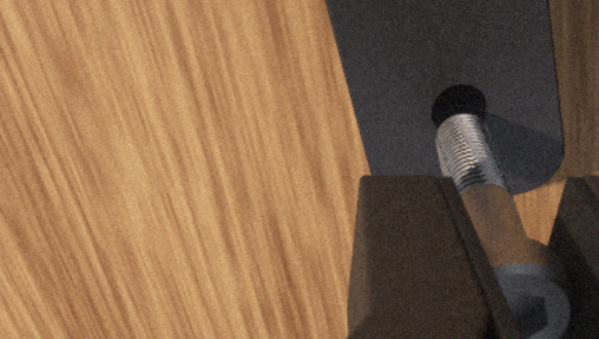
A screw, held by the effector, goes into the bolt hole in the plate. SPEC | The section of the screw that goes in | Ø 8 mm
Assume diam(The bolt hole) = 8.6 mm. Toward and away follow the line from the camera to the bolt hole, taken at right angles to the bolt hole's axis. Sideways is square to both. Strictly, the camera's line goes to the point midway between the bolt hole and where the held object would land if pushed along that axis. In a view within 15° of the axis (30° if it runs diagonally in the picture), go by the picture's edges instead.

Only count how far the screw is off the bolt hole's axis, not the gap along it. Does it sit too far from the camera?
Yes.
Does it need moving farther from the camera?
No.
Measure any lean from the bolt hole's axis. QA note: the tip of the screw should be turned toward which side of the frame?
Left
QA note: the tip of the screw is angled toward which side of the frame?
Right
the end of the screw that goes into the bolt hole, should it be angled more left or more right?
left
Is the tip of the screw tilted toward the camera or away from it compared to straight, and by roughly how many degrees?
Away from the camera, 2°
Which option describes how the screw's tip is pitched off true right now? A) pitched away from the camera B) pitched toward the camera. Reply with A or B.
A
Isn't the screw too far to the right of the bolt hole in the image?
No
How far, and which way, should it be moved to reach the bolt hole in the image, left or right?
1.1 mm right
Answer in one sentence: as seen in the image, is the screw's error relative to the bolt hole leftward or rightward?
Its error is leftward.
